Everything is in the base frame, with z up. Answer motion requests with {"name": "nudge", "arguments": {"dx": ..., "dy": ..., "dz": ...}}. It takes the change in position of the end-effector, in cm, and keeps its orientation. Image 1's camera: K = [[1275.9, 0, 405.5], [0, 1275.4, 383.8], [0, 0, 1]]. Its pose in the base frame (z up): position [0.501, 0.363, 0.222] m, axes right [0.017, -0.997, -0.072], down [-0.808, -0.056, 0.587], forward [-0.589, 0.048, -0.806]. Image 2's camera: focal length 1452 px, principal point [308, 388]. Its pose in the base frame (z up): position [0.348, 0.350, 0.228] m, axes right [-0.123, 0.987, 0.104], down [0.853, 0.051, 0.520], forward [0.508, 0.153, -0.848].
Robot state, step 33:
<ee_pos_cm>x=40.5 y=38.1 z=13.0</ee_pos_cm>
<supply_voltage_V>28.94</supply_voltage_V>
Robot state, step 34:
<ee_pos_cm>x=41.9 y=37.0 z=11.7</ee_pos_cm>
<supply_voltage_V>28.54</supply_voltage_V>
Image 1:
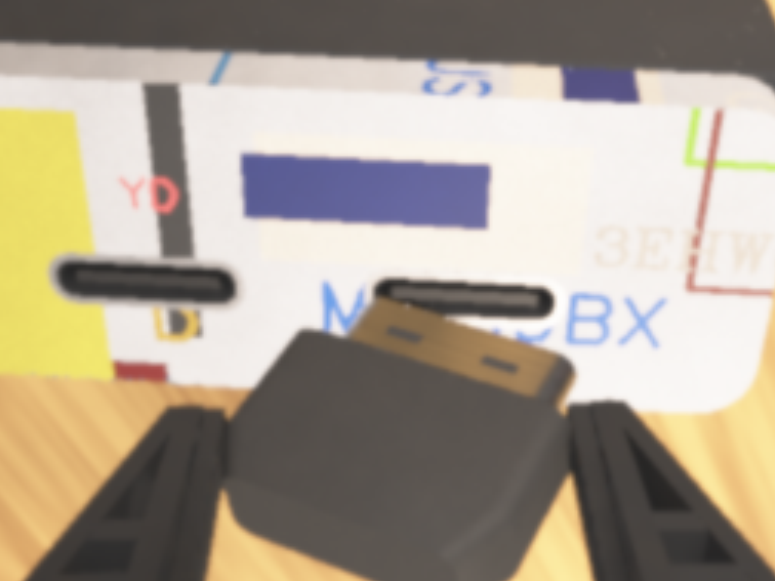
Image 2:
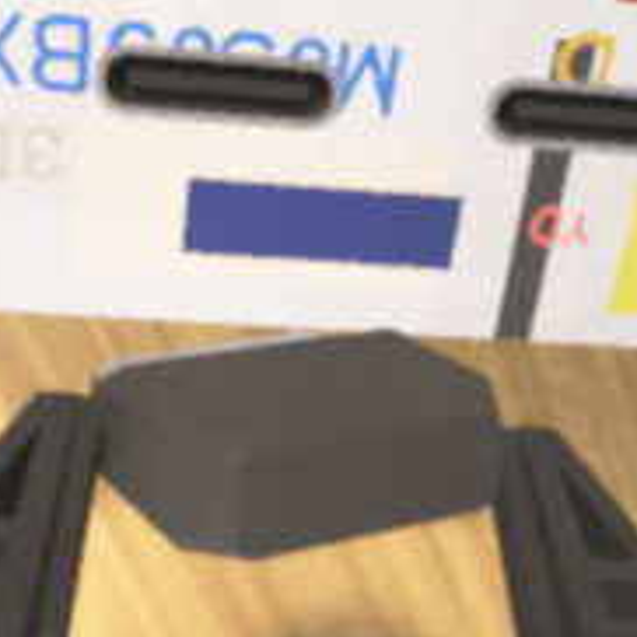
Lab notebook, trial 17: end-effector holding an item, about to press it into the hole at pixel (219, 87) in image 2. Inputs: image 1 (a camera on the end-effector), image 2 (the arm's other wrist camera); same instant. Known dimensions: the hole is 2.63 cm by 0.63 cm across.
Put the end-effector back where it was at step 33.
{"name": "nudge", "arguments": {"dx": -1.4, "dy": 1.1, "dz": 1.3}}
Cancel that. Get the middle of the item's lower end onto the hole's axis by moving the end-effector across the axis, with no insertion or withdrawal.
{"name": "nudge", "arguments": {"dx": -1.7, "dy": 0.1, "dz": 0.0}}
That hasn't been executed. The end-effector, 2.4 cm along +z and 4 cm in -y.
{"name": "nudge", "arguments": {"dx": 0.0, "dy": -4.0, "dz": 2.4}}
